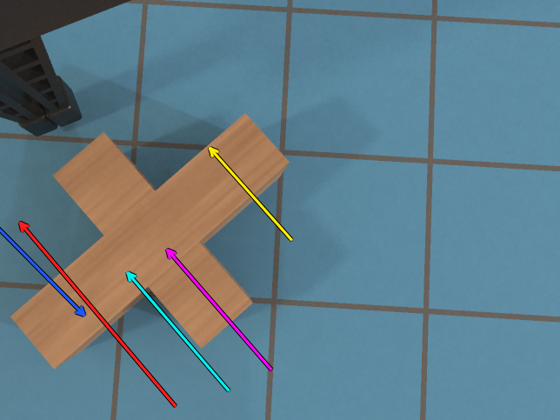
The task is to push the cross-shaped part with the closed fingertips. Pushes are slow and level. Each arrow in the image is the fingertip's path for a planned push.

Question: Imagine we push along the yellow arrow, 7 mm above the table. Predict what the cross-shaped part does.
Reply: It slides, and turns counterclockwise by about 35° (seen from above).
